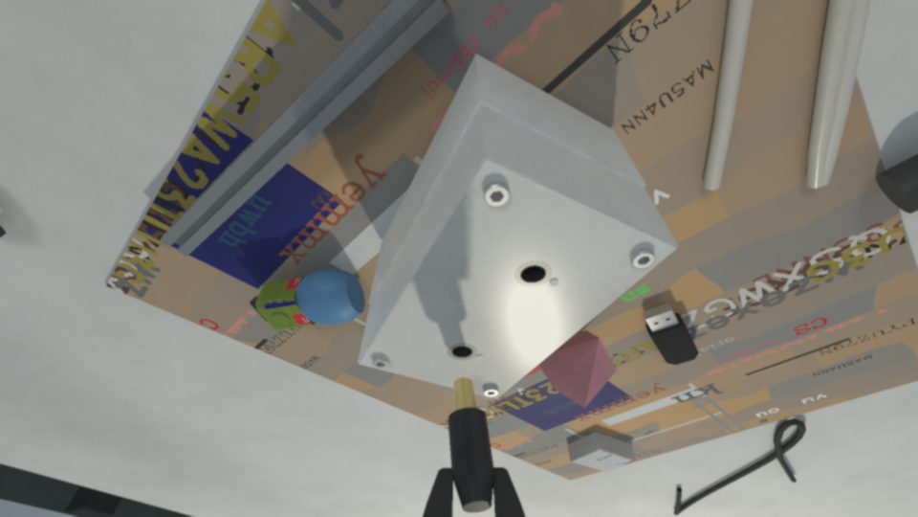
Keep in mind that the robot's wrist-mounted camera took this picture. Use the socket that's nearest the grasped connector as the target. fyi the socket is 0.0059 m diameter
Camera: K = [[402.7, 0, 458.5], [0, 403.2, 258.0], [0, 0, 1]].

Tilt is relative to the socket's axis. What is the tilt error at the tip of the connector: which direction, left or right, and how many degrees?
Left, 5.4°
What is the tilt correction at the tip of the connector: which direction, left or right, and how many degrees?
Right, 5.4°
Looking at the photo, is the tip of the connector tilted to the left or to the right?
To the left.
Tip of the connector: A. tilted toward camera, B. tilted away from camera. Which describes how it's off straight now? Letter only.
B
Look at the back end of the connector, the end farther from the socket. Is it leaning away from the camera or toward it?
Toward it
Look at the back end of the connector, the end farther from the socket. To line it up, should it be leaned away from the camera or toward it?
Away
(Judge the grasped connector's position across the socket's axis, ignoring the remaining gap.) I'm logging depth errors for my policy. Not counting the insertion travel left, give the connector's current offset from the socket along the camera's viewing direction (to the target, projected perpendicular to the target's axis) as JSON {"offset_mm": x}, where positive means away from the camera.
{"offset_mm": 5}
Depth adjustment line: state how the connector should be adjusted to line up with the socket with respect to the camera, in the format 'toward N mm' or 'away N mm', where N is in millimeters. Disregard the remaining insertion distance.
toward 5 mm
